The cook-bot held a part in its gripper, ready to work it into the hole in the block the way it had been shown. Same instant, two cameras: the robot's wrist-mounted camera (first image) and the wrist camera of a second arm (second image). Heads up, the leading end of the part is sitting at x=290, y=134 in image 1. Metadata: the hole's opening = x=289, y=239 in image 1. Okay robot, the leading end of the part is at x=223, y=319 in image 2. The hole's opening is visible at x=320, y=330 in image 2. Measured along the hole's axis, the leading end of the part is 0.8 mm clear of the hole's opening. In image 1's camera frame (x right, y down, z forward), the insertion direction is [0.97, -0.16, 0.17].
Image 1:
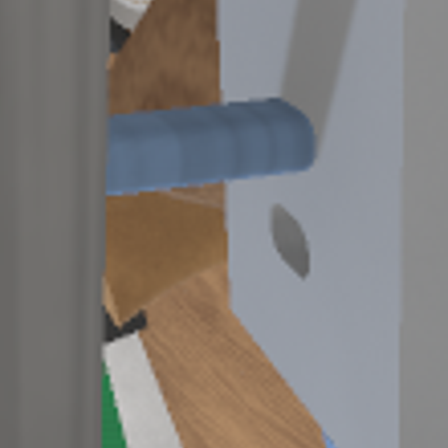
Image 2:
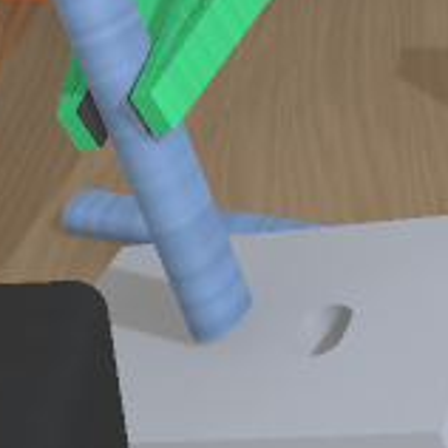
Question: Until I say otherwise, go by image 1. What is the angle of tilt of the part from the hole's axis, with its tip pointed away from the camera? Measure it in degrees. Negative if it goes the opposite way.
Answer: 7.2

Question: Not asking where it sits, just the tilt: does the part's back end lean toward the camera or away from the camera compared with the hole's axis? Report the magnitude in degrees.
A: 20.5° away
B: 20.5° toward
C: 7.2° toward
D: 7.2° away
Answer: C

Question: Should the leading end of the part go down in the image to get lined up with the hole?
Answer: Yes

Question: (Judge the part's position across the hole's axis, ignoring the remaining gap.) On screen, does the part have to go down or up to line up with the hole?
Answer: Down

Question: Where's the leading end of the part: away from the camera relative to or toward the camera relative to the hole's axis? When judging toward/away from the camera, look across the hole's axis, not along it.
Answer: Toward

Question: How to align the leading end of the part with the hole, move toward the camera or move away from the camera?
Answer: Away

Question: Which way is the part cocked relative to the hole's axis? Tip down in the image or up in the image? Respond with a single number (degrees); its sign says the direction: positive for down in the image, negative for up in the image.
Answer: 2.6
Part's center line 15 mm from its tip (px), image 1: x=172, y=147
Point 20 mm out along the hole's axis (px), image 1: x=135, y=269
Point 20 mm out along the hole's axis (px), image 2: x=278, y=201
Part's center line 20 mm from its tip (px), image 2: x=171, y=191
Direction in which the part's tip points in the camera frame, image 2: [0.32, 0.89, 0.32]
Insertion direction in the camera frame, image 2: [0.26, 0.86, 0.43]
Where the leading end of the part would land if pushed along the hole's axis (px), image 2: x=225, y=324
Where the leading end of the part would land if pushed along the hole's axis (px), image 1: x=296, y=132
